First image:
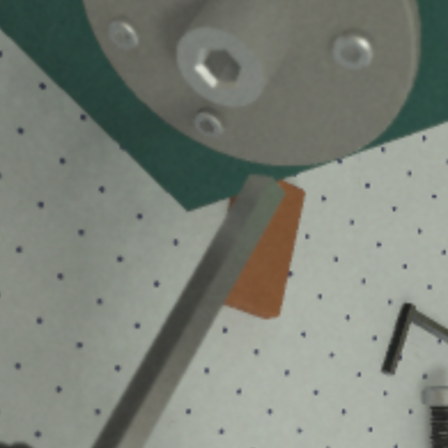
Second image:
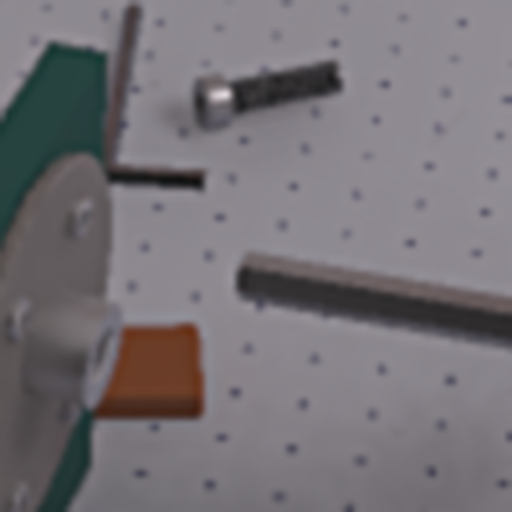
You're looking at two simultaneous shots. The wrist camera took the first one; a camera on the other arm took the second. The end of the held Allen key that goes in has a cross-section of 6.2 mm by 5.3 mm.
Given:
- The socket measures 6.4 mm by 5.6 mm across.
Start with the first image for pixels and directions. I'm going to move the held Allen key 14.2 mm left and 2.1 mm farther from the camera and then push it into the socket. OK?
Not yet. Tilt the held Allen key's rear end 5° farther from the camera, pivoting on its tip. Roll it 2° counterclockwise, as seen from its rear end. Then make that move, and slide it straight in.
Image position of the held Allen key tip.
[265, 188]
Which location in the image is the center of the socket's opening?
[219, 69]
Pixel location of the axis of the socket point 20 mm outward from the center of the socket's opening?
[147, 179]
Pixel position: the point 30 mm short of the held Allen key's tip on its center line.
[163, 366]
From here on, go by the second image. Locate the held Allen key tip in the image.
[241, 275]
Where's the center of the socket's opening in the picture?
[103, 356]
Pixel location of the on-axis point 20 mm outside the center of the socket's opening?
[258, 395]
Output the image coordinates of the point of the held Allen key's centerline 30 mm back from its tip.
[484, 318]
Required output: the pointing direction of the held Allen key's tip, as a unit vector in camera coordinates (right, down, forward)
[-0.88, -0.23, 0.41]
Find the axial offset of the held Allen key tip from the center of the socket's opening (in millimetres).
13.2 mm
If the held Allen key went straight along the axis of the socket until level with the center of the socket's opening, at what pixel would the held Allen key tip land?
[139, 251]
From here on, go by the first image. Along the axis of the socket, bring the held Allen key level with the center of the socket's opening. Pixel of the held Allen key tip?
[310, 113]
